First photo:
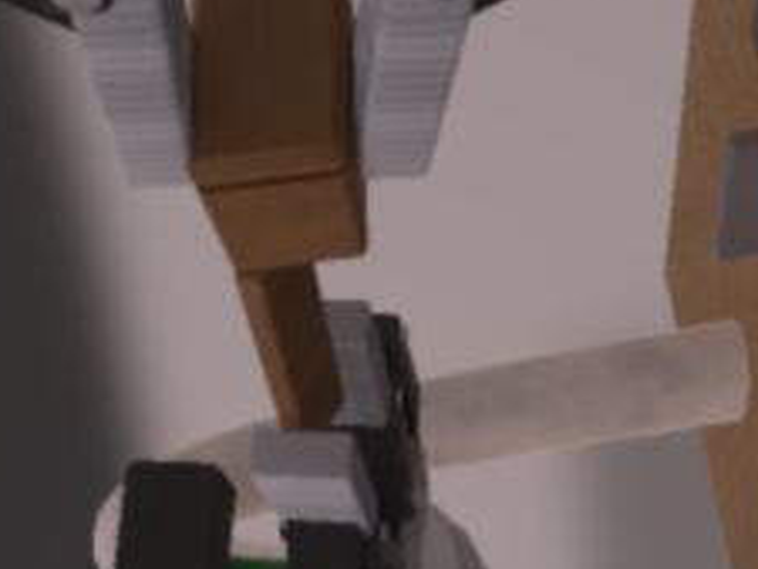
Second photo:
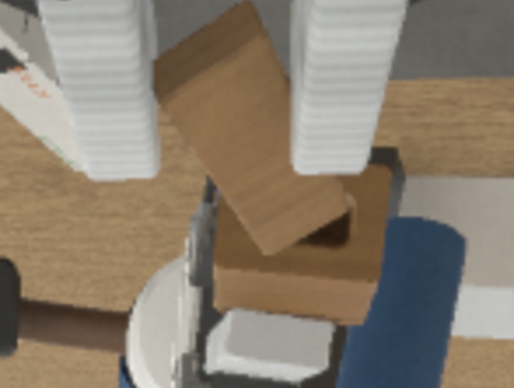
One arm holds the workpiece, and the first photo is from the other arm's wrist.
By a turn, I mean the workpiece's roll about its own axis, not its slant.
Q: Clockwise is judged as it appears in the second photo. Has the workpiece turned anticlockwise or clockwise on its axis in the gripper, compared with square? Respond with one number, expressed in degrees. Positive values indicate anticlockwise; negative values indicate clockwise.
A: +21
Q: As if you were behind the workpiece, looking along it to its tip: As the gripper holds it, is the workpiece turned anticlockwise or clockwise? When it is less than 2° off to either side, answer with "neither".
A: Anticlockwise
